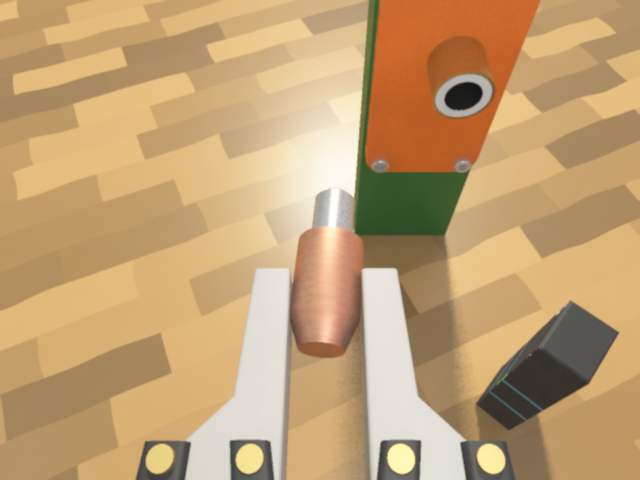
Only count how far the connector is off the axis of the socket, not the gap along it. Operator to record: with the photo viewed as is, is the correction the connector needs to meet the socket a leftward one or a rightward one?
Rightward

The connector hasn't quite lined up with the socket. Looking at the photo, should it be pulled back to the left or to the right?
It should be pulled back to the right.

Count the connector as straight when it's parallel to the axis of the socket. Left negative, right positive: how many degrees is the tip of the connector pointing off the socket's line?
5°
